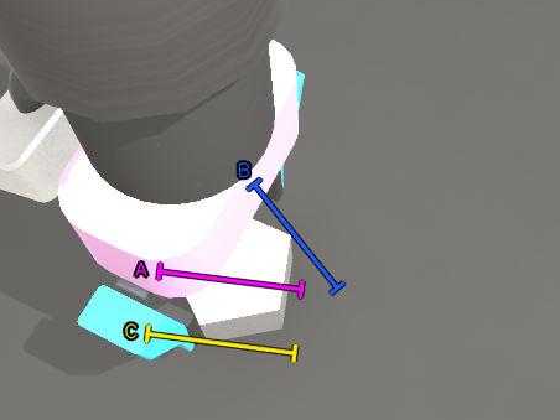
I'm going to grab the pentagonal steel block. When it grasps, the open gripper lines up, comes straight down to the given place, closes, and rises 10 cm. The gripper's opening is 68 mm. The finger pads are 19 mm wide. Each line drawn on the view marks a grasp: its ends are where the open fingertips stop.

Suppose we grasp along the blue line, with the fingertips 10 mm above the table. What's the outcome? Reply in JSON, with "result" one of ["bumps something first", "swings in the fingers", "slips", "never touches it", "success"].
{"result": "slips"}
